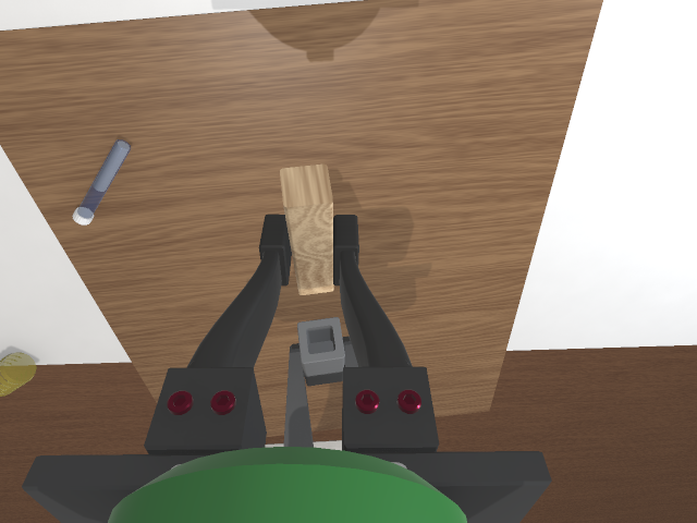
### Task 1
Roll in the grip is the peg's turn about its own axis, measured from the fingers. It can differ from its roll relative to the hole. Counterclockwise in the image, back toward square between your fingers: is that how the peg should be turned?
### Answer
No
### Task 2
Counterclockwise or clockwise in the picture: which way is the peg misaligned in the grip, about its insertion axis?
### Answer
counterclockwise
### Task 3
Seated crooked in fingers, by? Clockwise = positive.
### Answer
-8°
